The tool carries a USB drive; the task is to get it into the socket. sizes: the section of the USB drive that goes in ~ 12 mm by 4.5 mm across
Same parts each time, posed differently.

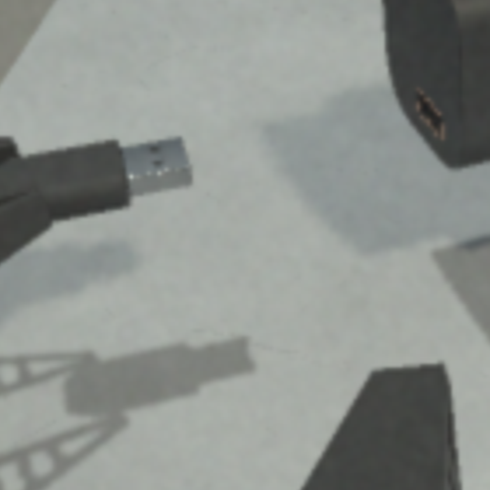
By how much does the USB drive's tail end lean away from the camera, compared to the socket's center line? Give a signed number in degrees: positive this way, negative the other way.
+3.5
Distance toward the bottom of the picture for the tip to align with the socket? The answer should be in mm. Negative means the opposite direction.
+1.3
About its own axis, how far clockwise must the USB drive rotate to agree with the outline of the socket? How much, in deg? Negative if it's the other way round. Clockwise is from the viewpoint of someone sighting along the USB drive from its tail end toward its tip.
-1.7
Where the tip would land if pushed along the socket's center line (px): [417, 110]
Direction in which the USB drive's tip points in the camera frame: [0.94, -0.20, 0.28]

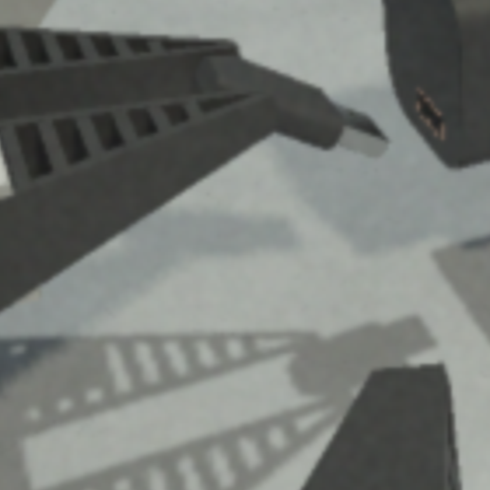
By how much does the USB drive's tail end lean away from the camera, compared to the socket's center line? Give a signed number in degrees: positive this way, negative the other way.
-21.2
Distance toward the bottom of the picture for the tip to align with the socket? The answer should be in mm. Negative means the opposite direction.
-2.3
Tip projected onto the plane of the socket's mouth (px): [431, 125]
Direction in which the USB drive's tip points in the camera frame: [0.74, 0.26, 0.62]

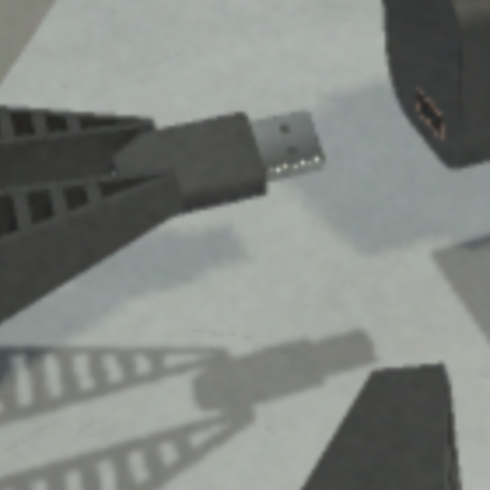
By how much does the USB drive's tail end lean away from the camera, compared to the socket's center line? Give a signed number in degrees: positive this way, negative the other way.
0.0
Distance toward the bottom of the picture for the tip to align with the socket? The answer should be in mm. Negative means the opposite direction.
-0.1
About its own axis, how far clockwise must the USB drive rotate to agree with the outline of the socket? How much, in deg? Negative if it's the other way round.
-30.0
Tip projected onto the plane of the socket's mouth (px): [430, 114]
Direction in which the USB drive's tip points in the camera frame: [0.91, -0.23, 0.34]

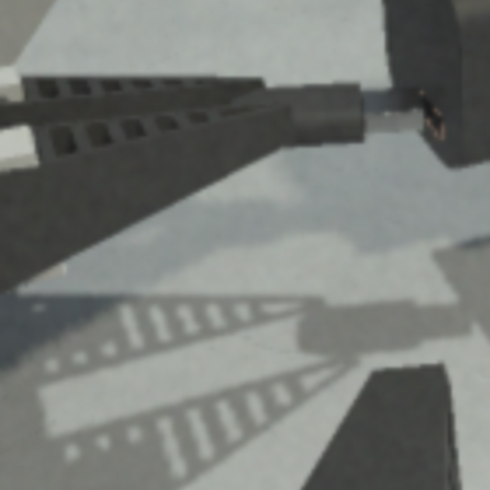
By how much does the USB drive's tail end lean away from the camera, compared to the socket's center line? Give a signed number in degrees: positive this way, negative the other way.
+14.0
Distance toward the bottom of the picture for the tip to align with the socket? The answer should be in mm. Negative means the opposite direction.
+1.5
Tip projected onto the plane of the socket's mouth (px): [430, 106]
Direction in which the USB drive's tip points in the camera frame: [0.99, -0.07, 0.11]

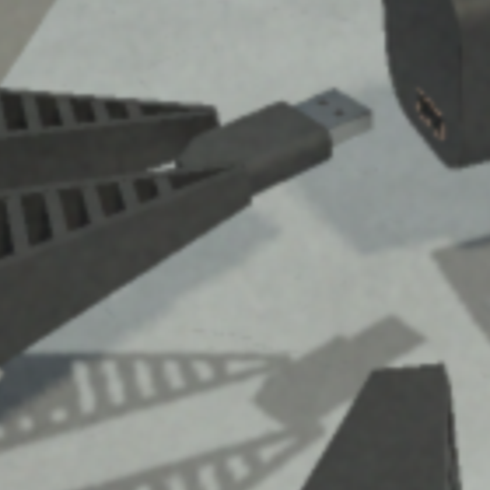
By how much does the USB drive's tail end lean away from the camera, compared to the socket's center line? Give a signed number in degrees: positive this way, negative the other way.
-18.3
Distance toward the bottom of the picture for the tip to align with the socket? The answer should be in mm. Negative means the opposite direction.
+4.5
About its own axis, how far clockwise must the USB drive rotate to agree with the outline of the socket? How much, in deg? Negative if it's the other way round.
-3.5
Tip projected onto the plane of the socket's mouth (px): [424, 92]
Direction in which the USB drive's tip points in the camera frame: [0.70, -0.40, 0.58]

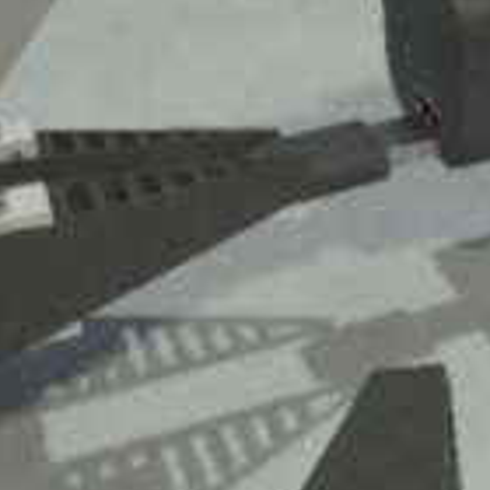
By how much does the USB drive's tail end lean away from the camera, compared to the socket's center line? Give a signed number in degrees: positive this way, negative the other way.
-1.7
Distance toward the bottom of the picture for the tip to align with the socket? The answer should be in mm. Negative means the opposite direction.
-3.9
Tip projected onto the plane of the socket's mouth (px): [430, 133]
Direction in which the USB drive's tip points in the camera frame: [0.89, -0.26, 0.36]

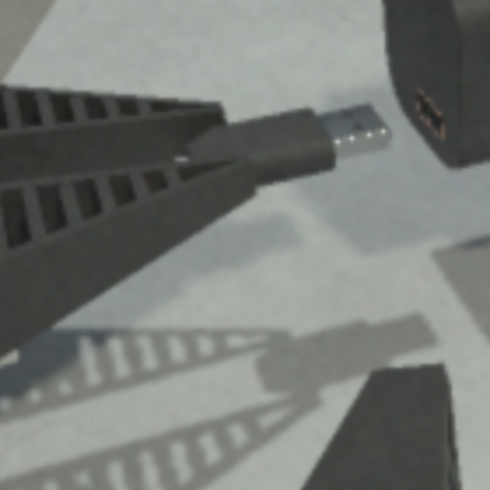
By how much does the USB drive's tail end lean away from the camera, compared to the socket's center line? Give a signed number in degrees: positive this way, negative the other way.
0.0
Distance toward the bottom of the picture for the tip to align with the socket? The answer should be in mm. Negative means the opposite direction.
0.0
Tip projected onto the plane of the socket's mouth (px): [430, 114]
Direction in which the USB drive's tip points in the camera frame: [0.91, -0.23, 0.34]

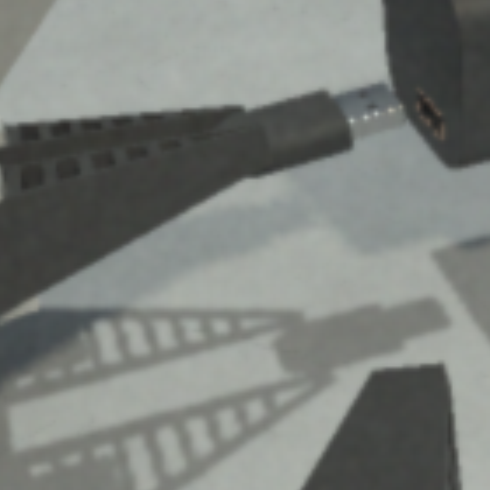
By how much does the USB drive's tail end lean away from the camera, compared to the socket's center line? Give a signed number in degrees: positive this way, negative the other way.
+2.1
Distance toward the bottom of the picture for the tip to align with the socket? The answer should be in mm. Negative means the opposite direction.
+3.8
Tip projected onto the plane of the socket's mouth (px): [422, 97]
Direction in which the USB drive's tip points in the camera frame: [0.91, -0.29, 0.29]
